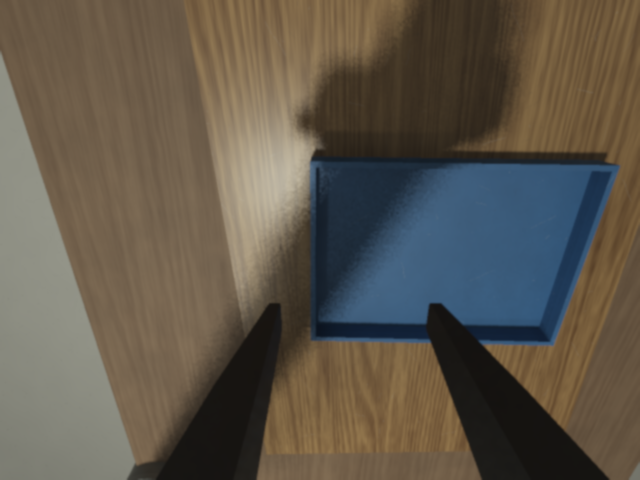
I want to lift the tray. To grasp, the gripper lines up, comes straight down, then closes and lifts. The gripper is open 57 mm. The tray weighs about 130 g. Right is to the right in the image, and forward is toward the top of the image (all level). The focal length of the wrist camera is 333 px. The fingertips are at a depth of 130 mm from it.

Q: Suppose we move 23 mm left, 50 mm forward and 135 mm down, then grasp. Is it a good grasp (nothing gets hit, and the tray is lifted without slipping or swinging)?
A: No.

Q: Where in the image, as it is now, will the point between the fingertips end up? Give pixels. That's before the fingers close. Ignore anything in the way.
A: (310, 139)

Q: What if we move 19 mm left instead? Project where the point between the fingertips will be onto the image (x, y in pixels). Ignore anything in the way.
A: (305, 314)

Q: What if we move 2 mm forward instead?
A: (354, 311)
